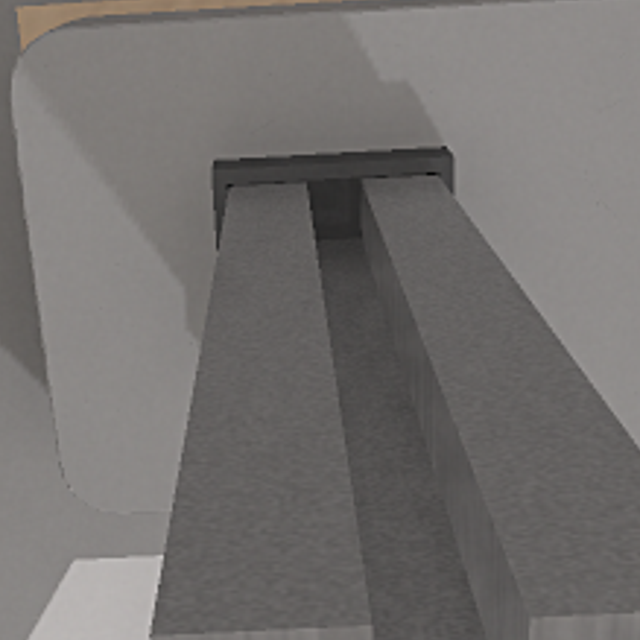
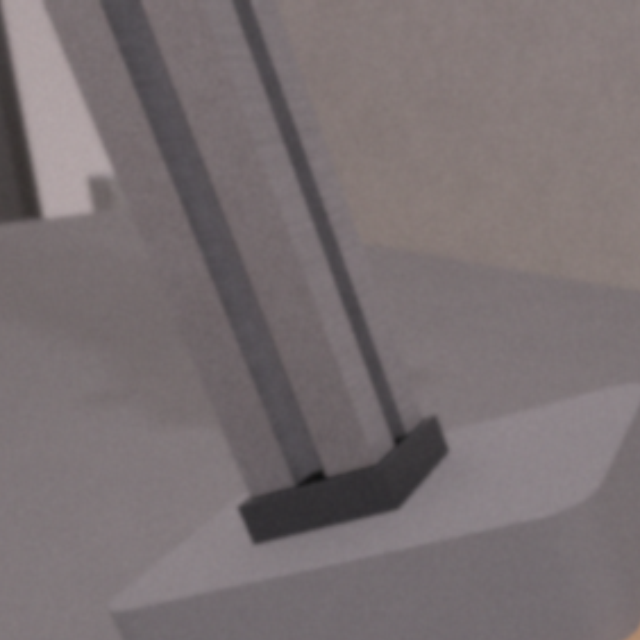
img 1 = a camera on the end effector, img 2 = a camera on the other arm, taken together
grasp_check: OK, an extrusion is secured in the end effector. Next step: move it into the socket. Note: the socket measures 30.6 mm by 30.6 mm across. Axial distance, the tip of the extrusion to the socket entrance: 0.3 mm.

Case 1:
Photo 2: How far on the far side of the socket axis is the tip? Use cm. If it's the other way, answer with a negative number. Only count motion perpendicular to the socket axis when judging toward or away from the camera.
0.00
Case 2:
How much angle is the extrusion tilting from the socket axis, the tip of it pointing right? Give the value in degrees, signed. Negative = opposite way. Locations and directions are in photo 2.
0
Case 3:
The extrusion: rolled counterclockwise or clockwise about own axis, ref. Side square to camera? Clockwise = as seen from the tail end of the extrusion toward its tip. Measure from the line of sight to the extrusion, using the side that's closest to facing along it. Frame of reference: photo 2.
Clockwise
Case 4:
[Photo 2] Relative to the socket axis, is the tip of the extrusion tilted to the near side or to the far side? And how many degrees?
1° to the near side
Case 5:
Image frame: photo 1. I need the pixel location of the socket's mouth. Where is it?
(336, 284)
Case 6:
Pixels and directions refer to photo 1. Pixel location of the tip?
(336, 284)
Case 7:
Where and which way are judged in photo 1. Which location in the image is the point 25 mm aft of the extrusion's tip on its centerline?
(345, 328)
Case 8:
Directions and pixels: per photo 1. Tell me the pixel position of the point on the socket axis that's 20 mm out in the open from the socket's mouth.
(342, 320)
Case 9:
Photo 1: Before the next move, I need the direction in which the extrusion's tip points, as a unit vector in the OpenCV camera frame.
[0.00, -0.44, 0.90]
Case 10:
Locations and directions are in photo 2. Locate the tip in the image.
(339, 457)
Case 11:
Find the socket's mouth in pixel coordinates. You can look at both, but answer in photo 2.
(339, 459)
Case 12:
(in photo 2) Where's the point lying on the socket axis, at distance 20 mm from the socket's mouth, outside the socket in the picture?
(304, 370)
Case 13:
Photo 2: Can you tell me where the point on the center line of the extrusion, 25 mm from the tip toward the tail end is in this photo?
(295, 345)
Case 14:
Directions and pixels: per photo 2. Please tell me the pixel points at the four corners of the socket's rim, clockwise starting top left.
(249, 501), (307, 452), (425, 419), (376, 467)
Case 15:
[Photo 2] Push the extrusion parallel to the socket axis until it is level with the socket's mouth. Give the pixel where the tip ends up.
(339, 459)
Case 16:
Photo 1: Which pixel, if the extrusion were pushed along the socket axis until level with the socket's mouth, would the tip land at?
(336, 283)
